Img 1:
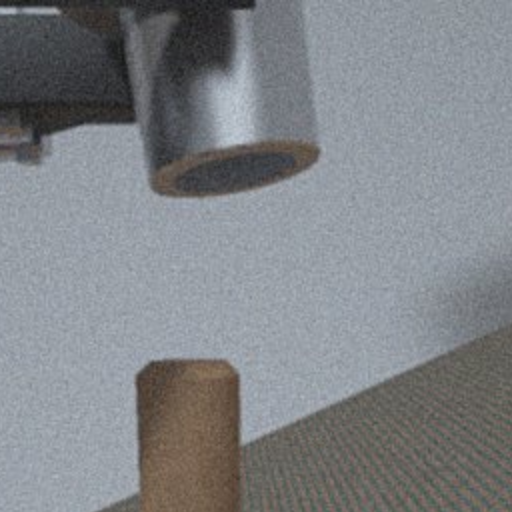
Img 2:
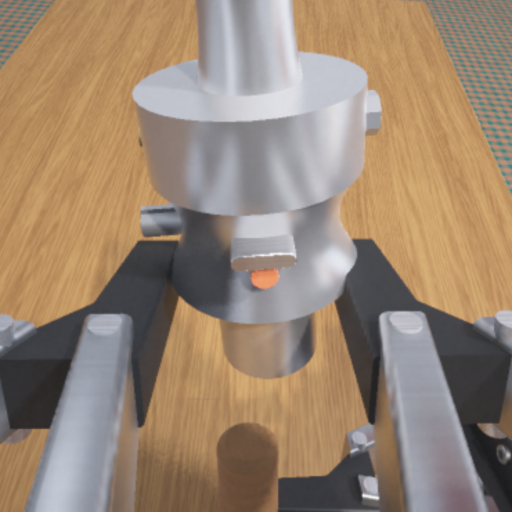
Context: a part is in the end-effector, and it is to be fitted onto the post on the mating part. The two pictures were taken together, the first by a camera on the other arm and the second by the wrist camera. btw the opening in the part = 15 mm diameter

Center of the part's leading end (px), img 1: (234, 173)
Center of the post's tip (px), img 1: (187, 360)
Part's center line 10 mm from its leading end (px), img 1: (221, 84)
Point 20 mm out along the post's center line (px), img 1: (184, 199)
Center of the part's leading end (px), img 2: (269, 341)
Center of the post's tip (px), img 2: (247, 440)
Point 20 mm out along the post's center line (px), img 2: (246, 367)
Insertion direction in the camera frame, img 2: [0.00, 0.94, 0.34]
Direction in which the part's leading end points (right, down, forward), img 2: [0.06, 0.88, 0.47]
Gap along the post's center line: 21.9 mm
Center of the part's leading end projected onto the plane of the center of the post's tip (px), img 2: (269, 419)
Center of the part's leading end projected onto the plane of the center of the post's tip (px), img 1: (235, 362)
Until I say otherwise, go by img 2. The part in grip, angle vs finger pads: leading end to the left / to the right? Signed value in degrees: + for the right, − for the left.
+4
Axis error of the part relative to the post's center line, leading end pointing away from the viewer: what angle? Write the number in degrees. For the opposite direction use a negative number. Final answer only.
+8
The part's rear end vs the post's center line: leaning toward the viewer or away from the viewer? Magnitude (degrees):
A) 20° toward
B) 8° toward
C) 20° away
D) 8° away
B
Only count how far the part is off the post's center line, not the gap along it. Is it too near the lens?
No
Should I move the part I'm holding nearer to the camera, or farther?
I should move it nearer.
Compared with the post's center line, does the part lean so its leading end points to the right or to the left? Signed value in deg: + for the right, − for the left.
+4
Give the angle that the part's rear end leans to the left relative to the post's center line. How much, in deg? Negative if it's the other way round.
+4
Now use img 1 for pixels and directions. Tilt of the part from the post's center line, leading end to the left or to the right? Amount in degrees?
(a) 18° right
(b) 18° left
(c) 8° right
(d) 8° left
c
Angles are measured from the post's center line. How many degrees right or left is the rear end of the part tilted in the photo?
8° left.
